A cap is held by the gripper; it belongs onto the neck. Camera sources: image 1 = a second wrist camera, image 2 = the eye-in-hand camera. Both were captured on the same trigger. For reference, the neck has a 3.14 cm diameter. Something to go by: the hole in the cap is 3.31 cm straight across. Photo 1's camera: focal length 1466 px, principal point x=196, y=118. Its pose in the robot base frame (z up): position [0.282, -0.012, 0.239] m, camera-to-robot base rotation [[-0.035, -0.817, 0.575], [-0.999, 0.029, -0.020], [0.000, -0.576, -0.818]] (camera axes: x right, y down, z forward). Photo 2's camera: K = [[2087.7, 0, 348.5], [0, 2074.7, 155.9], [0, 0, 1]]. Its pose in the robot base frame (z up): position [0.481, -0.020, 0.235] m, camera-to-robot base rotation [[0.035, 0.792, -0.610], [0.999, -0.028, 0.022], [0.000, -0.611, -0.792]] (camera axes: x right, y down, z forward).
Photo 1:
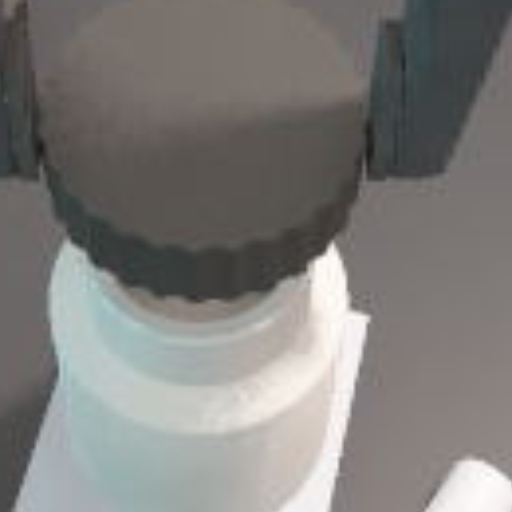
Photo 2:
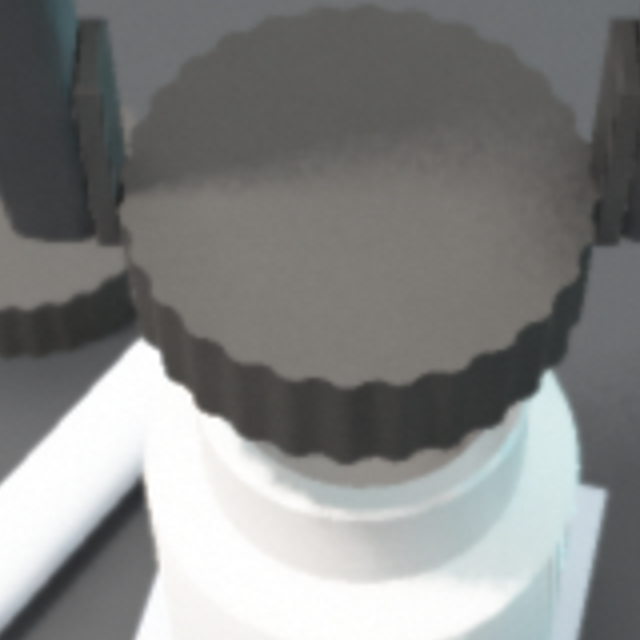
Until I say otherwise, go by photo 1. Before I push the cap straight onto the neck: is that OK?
Yes. It's lined up and straight, so guide it straight on.
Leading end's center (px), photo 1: x=203, y=163
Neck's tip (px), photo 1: x=198, y=234
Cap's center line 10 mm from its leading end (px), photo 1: x=203, y=116
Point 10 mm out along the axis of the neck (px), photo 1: x=198, y=194
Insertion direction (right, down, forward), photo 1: [0.00, 0.58, 0.82]
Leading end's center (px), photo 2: x=357, y=265
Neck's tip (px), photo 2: x=363, y=363
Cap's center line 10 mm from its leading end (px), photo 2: x=358, y=195
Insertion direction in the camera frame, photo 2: [0.00, 0.61, 0.79]
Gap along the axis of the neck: 16 mm
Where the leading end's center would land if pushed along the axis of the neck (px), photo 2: x=357, y=367
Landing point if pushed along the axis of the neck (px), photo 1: x=202, y=232
